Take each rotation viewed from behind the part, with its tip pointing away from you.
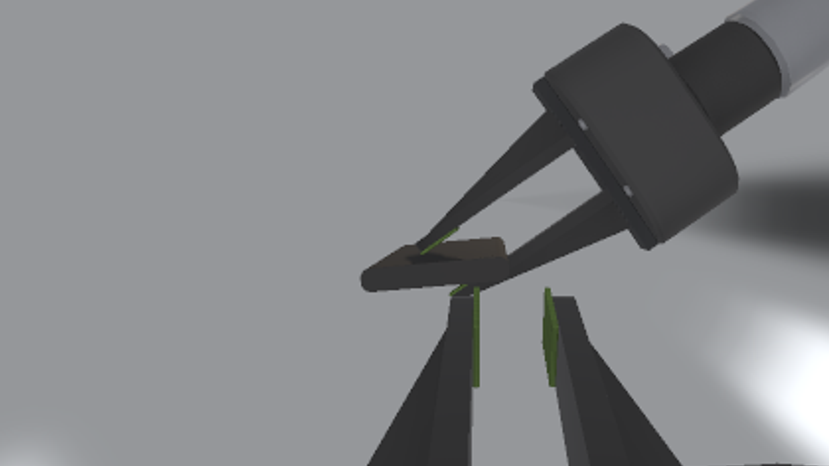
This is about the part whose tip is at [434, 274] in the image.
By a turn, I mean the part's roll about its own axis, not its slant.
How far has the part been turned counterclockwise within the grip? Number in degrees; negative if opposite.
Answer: 30
